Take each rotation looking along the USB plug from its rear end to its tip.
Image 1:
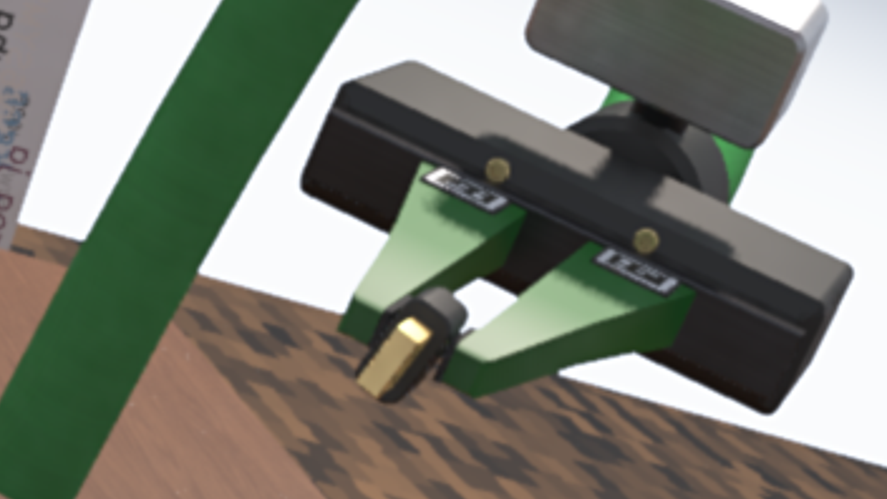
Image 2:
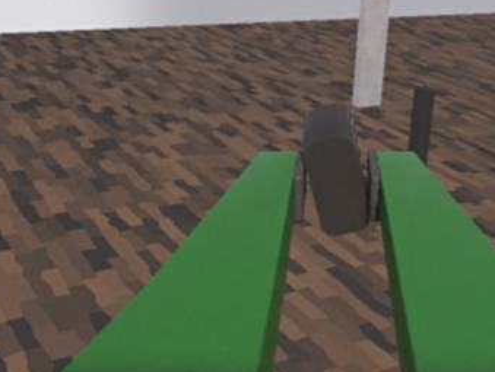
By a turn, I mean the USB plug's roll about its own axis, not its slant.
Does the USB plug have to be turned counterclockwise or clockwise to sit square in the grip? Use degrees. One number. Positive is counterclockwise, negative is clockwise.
-13
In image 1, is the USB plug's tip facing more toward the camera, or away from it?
toward
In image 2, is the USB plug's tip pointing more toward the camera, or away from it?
away
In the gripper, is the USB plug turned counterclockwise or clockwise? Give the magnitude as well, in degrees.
13 deg counterclockwise
